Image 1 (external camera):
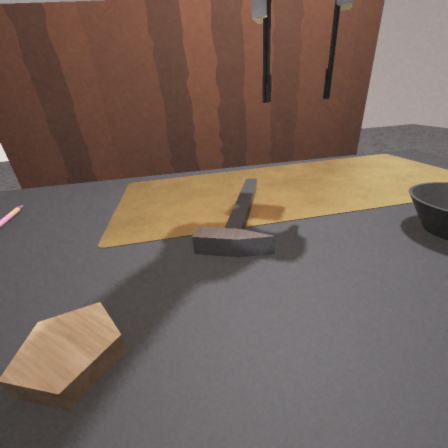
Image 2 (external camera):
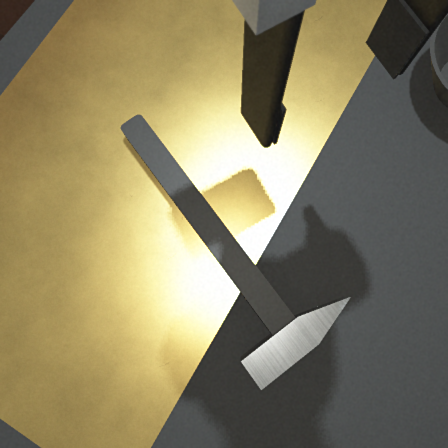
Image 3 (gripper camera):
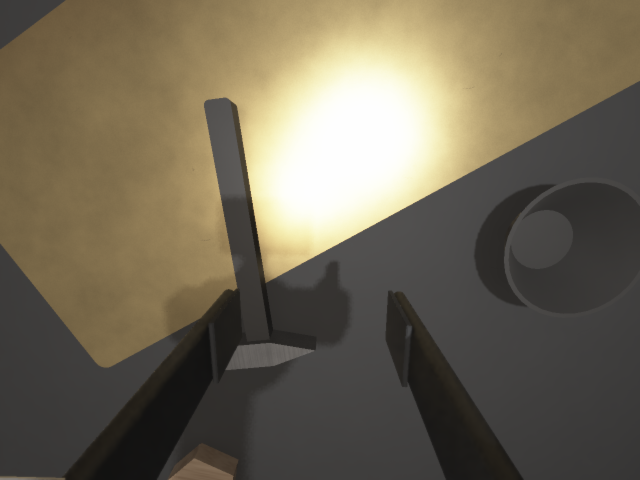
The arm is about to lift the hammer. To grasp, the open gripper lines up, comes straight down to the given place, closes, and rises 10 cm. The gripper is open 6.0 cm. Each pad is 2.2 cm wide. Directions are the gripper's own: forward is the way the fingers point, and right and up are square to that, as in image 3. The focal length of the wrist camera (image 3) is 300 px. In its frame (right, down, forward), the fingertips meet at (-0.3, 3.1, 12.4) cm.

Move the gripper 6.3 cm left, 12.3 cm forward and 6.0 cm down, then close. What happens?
The fingers miss it, and close on air.

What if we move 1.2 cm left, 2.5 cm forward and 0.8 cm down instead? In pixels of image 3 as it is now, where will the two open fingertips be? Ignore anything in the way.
(231, 303) and (351, 305)
